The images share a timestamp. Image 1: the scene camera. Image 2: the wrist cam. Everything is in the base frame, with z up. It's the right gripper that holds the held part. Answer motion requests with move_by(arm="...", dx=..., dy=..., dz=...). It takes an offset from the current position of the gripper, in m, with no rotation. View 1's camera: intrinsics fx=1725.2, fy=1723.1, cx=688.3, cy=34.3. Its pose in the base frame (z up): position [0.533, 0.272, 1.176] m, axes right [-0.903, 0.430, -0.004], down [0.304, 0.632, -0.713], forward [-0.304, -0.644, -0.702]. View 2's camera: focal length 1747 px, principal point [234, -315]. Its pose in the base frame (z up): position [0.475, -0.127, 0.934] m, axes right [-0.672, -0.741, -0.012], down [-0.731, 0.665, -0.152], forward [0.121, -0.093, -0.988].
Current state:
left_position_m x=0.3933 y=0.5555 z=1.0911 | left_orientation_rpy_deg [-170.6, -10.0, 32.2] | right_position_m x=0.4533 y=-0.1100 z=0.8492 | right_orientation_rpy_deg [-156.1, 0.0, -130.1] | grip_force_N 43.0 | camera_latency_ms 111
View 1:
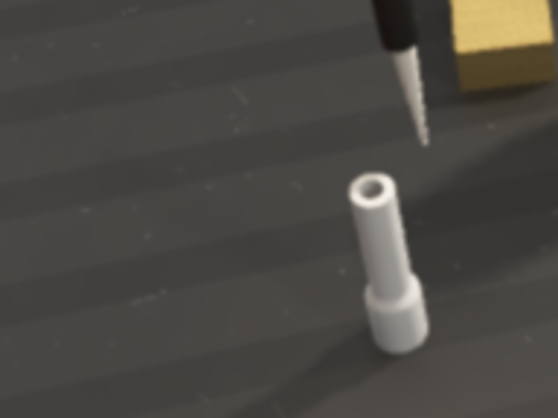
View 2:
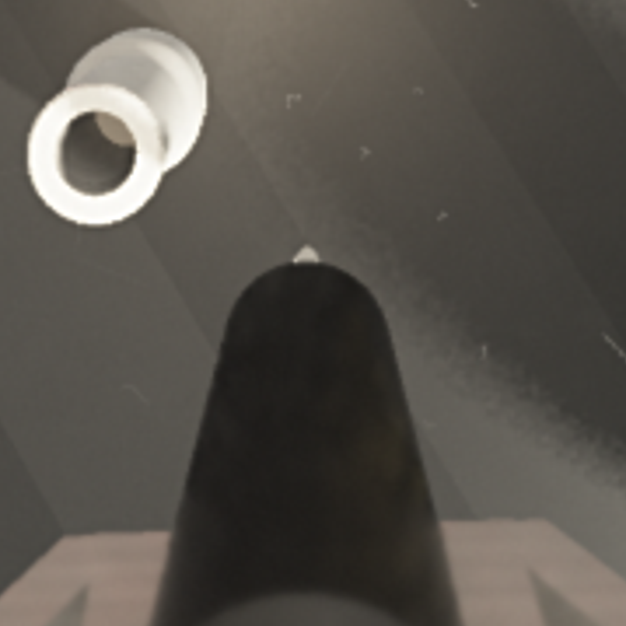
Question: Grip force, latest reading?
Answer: 43.0 N

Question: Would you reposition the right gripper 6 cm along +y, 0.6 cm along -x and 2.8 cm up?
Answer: move_by(arm="right", dx=-0.0060, dy=0.0600, dz=0.0280)
